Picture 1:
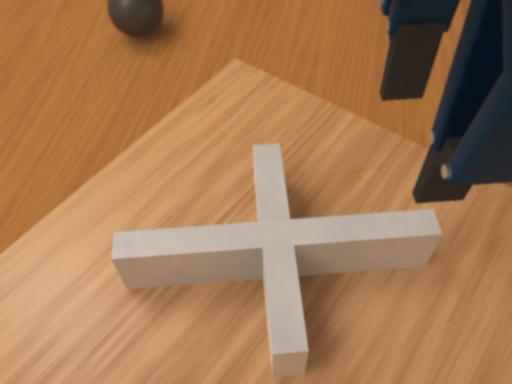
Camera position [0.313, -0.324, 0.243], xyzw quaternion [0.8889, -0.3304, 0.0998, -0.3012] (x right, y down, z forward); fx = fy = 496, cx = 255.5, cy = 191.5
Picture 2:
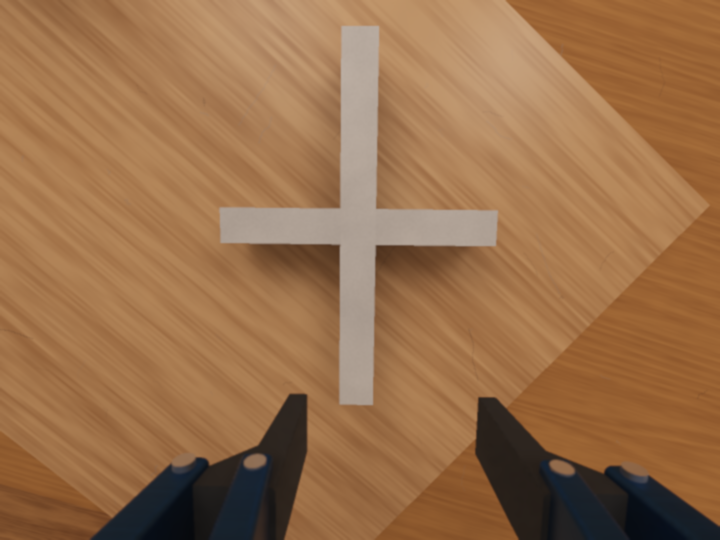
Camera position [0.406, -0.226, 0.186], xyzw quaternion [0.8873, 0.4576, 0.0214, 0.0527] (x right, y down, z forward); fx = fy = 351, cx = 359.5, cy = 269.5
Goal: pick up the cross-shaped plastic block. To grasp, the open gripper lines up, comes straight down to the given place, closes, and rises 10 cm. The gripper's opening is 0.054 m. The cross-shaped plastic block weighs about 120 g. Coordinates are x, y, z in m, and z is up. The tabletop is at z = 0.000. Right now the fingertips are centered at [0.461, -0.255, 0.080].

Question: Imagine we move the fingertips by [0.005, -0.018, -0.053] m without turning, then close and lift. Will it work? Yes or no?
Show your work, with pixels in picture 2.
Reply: Open fingertips: [300, 391] and [414, 393]
Their height above the table: 0.027 m
Way in: clear.
The fingers overlap it by 0.006 m from their tips.
Width at the pads: 0.014 m
Once gripped, the pads press on it head-on.
Weight: about 120 g
Center of mass: [358, 227], 0.077 m horizontally from the middle of where it's gripped
The pads can hold that.
Answer: Yes

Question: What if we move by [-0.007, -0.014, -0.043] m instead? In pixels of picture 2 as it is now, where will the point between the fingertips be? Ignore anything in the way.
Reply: [348, 376]

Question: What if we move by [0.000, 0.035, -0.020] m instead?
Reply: [464, 343]

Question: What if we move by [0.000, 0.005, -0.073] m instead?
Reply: [387, 343]

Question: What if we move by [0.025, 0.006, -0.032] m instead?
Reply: [432, 420]
